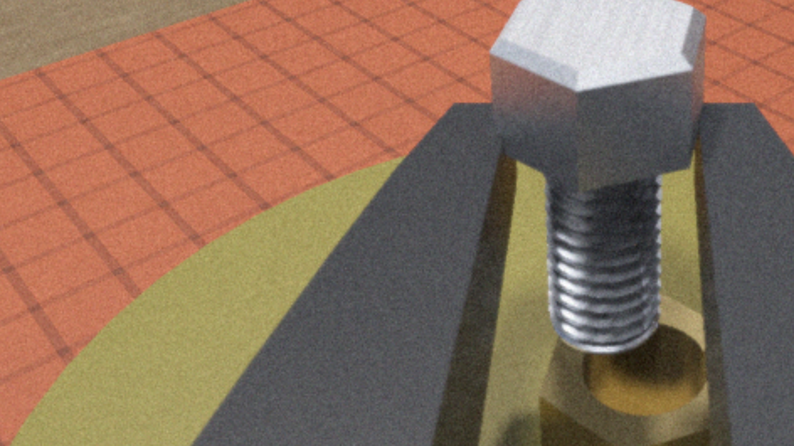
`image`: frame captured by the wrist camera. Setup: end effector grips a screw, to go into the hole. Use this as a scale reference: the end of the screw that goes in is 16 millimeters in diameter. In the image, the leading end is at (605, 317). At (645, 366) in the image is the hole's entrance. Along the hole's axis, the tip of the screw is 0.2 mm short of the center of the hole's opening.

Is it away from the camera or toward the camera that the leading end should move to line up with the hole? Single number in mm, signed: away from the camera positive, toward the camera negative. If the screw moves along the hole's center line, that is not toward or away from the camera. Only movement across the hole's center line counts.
-9.3
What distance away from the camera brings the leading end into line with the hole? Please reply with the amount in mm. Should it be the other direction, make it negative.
-9.3
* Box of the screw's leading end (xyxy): [554, 284, 655, 354]
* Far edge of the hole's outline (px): (643, 322)
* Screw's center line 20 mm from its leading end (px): (603, 202)
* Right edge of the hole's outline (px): (708, 365)
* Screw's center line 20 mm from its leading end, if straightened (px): (603, 202)
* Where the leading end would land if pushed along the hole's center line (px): (605, 318)
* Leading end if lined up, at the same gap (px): (645, 365)
